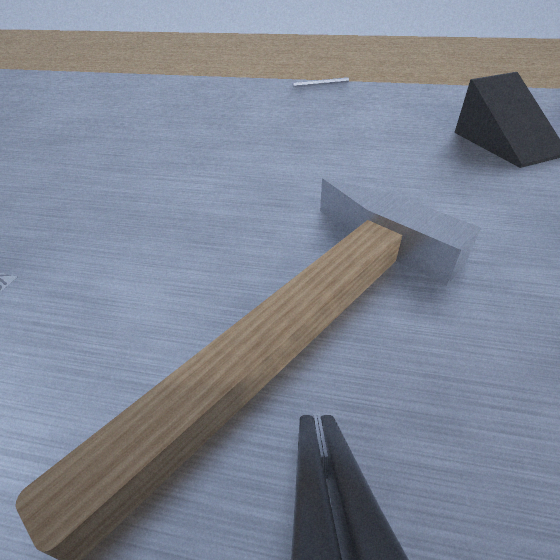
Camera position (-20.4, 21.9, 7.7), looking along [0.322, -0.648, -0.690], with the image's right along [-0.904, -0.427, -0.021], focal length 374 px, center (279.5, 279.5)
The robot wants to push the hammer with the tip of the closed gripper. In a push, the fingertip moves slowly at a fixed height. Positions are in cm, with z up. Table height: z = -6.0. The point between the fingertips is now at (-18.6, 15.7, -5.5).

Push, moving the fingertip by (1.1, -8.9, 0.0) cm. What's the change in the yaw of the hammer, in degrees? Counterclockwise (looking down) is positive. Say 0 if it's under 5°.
-17
